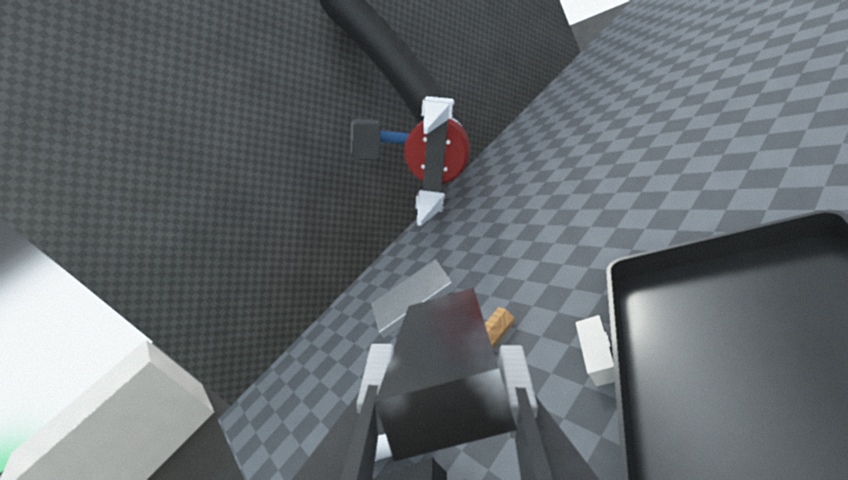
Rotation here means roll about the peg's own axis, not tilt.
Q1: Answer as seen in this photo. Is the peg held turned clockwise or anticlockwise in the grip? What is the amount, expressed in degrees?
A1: anticlockwise, 16.5°
